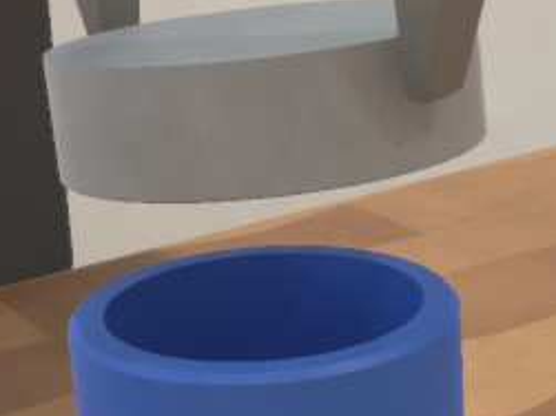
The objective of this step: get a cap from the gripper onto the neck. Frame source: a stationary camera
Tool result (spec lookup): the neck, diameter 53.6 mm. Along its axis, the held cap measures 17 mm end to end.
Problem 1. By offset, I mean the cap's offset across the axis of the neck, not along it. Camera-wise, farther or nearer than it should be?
Farther
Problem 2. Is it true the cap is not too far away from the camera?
No
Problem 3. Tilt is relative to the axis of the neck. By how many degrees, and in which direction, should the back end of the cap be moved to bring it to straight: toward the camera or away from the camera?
3.3°, toward the camera
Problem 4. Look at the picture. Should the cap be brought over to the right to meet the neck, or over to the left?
left
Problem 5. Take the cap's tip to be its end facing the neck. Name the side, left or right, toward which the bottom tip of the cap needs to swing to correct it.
left
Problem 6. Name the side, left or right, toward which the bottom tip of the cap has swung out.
right
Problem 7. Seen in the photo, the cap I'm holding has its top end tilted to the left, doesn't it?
Yes
